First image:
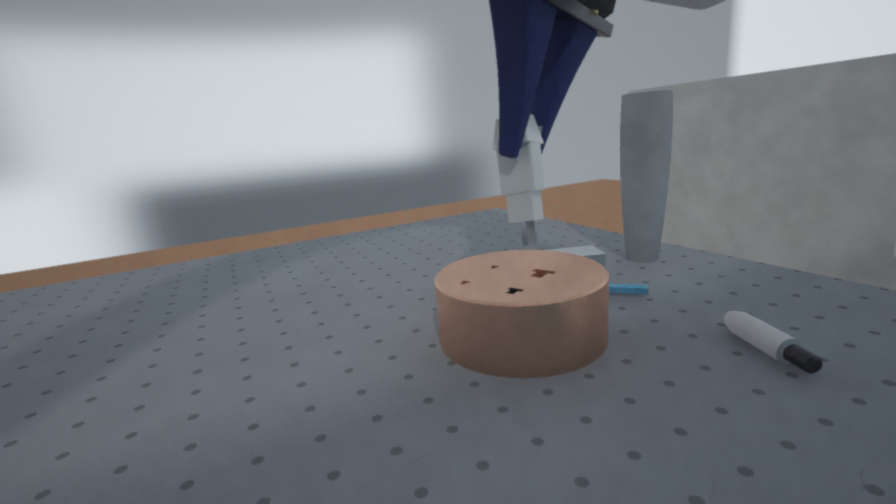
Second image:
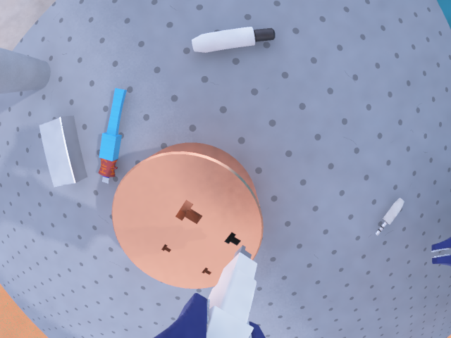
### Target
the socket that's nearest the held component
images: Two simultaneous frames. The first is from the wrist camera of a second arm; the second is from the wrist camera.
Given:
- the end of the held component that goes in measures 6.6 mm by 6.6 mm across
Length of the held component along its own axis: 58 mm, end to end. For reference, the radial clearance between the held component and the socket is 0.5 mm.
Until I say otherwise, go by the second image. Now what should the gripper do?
Swing the held component's rear end 13 degrees right and 3 degrees toward the camera, pivoting on its tip. Shift the held component 5.6 mm left and 7.6 mm away from the camera. Then slide it straight in.

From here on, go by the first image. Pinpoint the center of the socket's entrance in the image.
(513, 291)

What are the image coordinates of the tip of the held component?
(528, 243)

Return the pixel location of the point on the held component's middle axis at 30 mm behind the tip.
(521, 179)

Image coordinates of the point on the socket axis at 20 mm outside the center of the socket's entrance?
(511, 251)

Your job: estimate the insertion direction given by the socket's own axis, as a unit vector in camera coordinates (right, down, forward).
[0.08, 0.96, 0.26]

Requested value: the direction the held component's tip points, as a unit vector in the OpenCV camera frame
[0.12, 0.99, 0.04]

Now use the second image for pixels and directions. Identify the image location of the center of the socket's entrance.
(233, 240)

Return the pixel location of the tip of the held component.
(244, 252)

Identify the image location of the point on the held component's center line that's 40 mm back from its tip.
(223, 316)

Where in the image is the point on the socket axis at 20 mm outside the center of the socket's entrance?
(233, 259)

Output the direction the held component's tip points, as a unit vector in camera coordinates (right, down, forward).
[0.27, -0.30, 0.92]

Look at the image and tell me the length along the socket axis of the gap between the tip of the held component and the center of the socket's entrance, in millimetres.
24.7 mm

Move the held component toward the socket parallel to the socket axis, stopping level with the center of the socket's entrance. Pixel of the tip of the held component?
(242, 228)

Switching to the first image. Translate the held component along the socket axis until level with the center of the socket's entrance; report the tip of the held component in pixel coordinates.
(530, 293)

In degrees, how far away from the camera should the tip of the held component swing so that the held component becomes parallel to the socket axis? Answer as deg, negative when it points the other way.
12

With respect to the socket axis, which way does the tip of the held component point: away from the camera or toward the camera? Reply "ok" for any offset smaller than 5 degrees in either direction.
toward

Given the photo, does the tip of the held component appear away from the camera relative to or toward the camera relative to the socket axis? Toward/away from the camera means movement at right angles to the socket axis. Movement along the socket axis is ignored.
toward

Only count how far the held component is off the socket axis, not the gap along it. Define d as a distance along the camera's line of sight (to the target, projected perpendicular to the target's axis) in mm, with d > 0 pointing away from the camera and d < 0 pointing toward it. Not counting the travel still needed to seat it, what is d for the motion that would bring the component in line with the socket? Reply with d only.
4.6
